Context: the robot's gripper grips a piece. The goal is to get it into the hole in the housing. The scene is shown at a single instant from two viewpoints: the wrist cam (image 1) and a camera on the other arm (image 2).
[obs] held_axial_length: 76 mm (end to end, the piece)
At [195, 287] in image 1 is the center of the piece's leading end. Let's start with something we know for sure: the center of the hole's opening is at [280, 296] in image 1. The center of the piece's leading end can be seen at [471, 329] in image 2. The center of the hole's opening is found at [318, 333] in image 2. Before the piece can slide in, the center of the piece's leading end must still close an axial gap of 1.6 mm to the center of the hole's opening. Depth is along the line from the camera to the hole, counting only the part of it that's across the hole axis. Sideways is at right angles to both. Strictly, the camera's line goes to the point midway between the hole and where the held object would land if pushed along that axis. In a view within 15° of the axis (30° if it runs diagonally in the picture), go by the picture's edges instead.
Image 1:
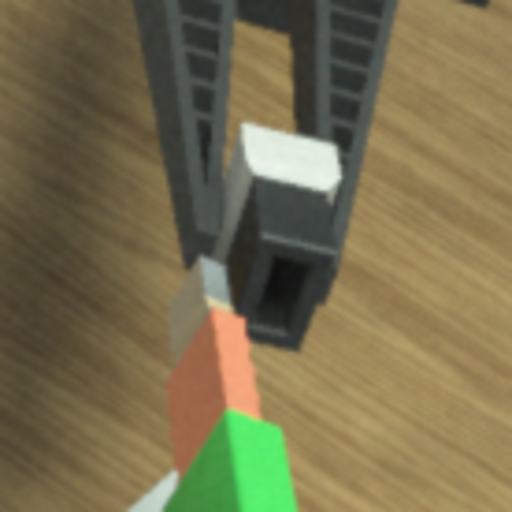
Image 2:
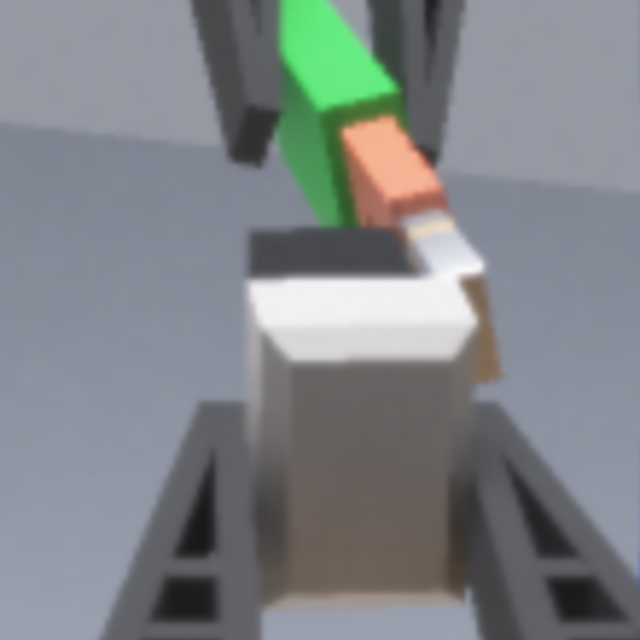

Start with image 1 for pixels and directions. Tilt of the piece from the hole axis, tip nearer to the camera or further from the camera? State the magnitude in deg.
Nearer, 1°
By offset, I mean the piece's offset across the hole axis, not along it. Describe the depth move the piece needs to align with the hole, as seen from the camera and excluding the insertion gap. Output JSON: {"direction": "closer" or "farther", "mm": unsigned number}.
{"direction": "farther", "mm": 3.5}
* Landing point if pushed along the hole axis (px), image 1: [194, 280]
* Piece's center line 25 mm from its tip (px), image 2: [402, 226]
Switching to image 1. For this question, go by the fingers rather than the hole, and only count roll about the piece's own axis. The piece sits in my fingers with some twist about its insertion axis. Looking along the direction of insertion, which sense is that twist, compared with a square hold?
Clockwise
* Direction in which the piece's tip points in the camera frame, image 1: [-0.09, -0.65, 0.75]
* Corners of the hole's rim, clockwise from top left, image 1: [275, 258], [310, 266], [285, 333], [251, 325]
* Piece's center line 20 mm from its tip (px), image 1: [208, 383]
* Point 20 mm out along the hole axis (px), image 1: [292, 390]
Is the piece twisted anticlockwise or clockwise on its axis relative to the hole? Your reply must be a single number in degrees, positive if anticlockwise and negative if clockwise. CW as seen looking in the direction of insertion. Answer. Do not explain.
-12
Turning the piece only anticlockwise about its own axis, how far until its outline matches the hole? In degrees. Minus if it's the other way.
12
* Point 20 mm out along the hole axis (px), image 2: [287, 247]
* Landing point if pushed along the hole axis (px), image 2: [475, 336]
